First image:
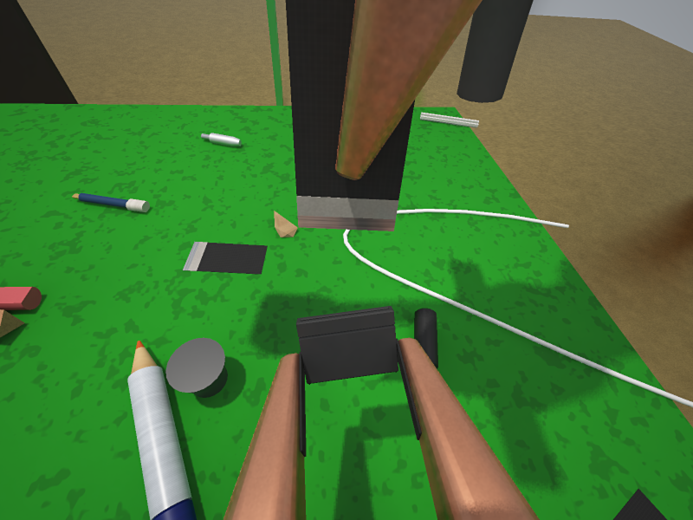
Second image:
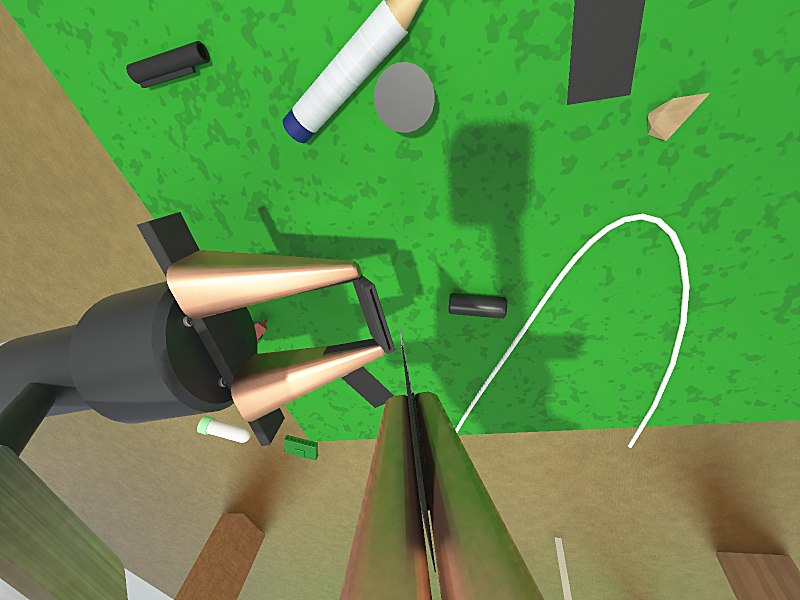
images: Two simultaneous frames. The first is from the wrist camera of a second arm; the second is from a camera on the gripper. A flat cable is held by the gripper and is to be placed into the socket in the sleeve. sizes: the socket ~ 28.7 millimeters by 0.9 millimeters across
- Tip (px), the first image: x=346, y=229
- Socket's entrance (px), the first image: x=344, y=314
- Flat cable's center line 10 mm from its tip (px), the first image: x=347, y=197
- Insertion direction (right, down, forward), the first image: [0.11, 0.95, 0.28]
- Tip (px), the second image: x=406, y=359
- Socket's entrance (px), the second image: x=381, y=320
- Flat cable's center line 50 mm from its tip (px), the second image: x=424, y=505
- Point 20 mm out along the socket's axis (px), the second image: x=399, y=338
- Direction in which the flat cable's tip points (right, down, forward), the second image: [-0.07, -0.50, 0.86]
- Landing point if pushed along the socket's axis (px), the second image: x=378, y=330
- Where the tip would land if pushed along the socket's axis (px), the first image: x=356, y=315
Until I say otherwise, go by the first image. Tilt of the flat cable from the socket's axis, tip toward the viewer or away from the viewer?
Away
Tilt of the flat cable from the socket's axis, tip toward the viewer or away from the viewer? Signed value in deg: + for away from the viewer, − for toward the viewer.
+21.0
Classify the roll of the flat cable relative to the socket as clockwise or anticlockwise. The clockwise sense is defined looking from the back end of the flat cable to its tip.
Clockwise
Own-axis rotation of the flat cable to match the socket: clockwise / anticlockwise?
Anticlockwise
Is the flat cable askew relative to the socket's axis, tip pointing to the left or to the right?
Left
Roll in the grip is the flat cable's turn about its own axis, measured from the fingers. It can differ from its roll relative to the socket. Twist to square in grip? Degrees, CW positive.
+2.4°
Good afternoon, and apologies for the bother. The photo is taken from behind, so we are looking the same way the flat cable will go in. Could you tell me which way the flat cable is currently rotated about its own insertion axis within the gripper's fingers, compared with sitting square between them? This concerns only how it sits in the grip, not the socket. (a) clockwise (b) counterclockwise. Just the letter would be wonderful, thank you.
b
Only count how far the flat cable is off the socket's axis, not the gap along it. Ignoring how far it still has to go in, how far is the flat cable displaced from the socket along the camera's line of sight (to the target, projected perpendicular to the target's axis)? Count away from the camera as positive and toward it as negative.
-2 mm
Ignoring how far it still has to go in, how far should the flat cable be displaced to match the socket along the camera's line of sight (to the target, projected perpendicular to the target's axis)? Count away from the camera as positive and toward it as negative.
+2 mm
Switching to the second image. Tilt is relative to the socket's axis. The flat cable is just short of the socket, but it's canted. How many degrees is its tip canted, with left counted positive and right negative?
-17.9°
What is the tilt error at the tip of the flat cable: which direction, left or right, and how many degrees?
Right, 17.9°
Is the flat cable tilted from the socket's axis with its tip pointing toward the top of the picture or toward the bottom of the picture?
Up
